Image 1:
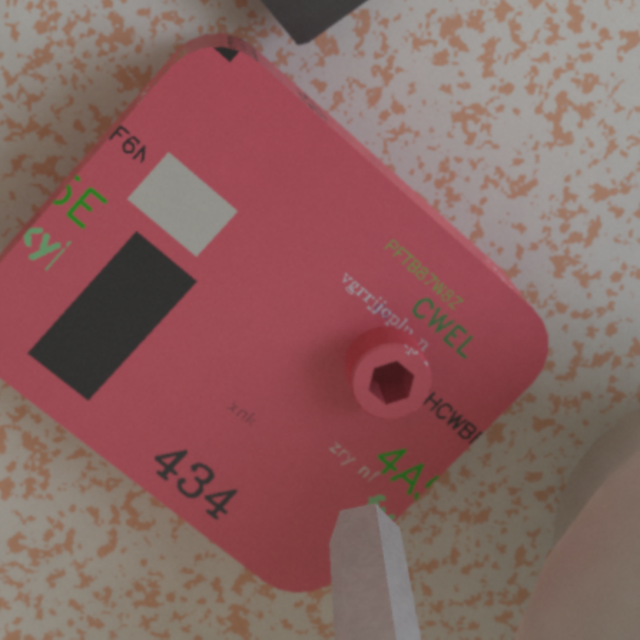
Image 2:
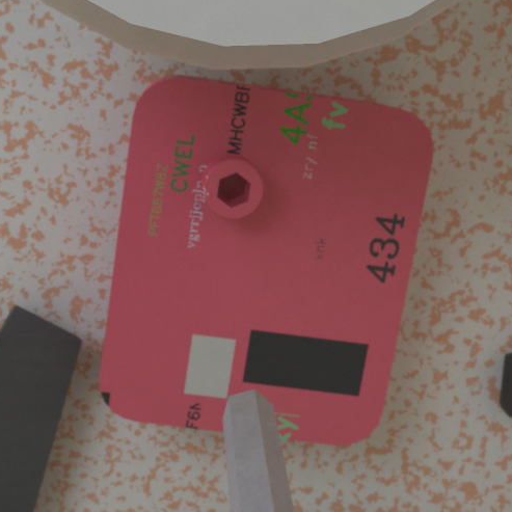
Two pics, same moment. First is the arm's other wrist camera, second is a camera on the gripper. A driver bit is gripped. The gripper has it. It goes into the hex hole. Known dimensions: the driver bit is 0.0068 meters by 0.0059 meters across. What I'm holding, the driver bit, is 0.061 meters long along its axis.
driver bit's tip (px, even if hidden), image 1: [364, 533]
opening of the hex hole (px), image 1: [391, 382]
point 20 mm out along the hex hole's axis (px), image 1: [413, 441]
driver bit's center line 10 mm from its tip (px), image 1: [370, 587]
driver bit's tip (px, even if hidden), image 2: [247, 410]
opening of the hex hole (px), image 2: [233, 190]
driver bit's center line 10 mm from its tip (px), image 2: [254, 455]
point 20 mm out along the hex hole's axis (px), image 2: [243, 209]
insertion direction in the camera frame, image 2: [-0.02, -0.19, 0.98]
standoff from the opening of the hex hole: 64.4 mm
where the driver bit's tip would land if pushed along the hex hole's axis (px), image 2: [217, 273]
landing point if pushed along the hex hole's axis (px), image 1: [309, 306]
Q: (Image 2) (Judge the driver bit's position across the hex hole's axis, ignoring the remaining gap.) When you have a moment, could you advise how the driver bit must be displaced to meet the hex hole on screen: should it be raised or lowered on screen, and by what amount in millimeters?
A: Raised, 17.5 mm
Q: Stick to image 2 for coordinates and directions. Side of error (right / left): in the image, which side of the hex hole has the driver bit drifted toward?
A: Left
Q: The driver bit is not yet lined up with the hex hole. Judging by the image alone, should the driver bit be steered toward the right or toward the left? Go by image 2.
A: Toward the right
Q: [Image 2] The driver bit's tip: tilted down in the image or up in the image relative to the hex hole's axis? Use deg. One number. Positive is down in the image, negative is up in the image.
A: -5.8
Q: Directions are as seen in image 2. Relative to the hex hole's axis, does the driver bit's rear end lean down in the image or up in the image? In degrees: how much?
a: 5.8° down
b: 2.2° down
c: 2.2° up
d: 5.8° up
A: a
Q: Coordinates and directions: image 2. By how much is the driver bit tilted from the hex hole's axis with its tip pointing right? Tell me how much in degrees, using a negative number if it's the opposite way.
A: 1.3
